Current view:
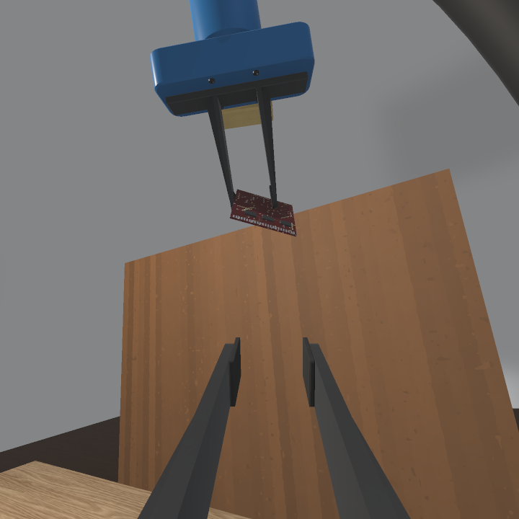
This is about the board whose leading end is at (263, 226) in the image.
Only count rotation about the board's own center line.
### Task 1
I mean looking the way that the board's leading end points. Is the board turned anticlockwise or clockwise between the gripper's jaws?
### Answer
anticlockwise
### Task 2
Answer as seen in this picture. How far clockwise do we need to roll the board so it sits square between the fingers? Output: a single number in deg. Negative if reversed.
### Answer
-25
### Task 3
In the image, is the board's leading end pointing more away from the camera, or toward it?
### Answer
toward
